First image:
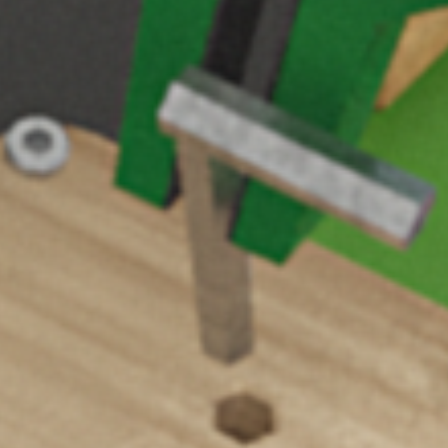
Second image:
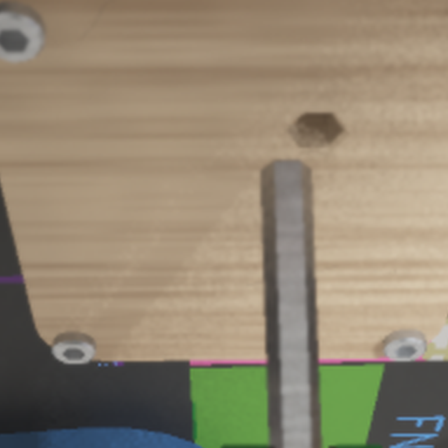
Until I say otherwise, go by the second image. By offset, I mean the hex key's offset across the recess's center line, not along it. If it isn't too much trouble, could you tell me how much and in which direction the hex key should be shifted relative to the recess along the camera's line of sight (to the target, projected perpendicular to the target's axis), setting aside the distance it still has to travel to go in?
2.8 mm away from the camera
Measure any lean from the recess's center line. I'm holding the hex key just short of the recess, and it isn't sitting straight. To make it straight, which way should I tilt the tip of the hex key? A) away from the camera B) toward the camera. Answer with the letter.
A
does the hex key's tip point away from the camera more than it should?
no
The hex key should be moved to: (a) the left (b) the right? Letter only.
b
